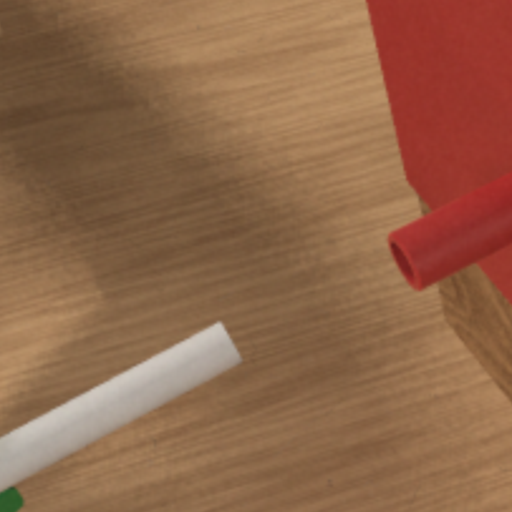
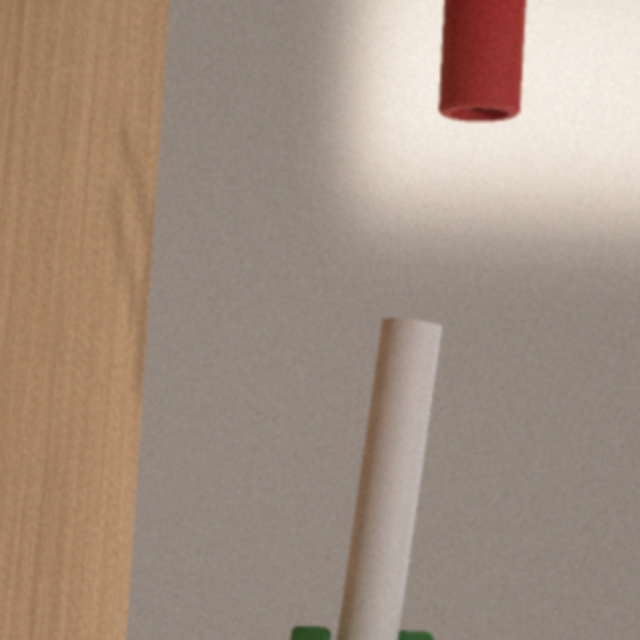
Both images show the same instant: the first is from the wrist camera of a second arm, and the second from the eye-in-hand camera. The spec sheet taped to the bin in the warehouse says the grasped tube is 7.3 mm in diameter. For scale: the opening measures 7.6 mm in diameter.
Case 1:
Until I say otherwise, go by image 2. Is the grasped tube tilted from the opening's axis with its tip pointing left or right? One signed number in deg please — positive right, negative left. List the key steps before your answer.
Tip at (412, 322)
30 mm back along its center line: (377, 567)
If it were straight, that would be at (399, 567)
The difference has a component of 21.9 px left
At about 8.2 px/mm, that's 21.9 / 8.2 = 2.7 mm
Its back end leans asin(2.7 / 30) = 5° that way, so its tip points right
Answer: 5
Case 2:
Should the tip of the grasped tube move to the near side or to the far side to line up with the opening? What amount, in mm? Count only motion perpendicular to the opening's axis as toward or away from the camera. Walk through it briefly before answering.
Image 2: tip at (412, 322), opening at (479, 114)
Image 1: tip at (231, 341), opening at (402, 263)
Let g be the gap along the axis, d the offset away from image 2's camera, and s the offset to the right in image 2
s ≈ -7.0 mm
In image 2 it looks 24.7 mm out along the axis: 0.98 g + 0.21 d = 24.7
In image 1 it looks -1.1 mm across the axis (down is positive): 0.66 d - 0.75 s = -1.1
Solving: g = 27.3 mm, d = -9.6 mm
Answer: 9.6 mm to the far side
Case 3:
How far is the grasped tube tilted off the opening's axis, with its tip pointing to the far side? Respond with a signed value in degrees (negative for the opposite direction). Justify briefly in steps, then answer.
If it were straight, the grasped tube would be seen about 87° from end-on
It's seen about 84° from end-on
Its back end leans 87 - 84 = 3° to the near side, so its tip points to the far side
Answer: 3
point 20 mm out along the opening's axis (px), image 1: (287, 321)
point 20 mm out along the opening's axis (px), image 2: (470, 271)
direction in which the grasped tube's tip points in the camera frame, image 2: [0.14, -0.99, 0.01]
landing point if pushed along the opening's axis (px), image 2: (423, 95)
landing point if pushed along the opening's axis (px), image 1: (385, 264)
